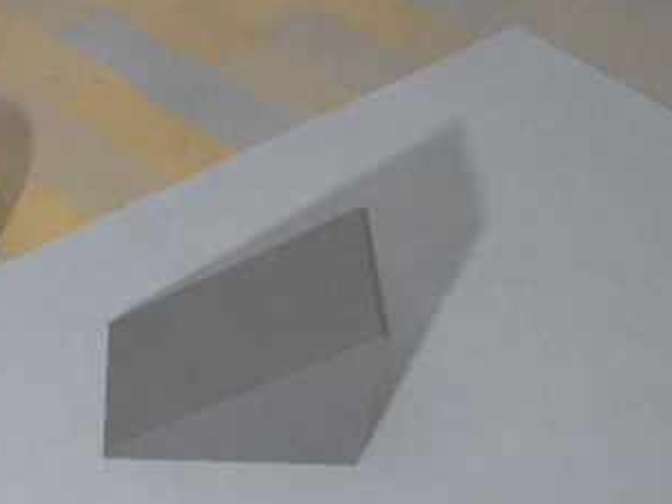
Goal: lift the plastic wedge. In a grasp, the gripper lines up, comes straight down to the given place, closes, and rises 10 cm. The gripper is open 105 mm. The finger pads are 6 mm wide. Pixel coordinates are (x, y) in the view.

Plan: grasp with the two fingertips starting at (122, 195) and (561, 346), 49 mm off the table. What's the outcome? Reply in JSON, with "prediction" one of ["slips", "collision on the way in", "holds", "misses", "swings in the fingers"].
{"prediction": "misses"}
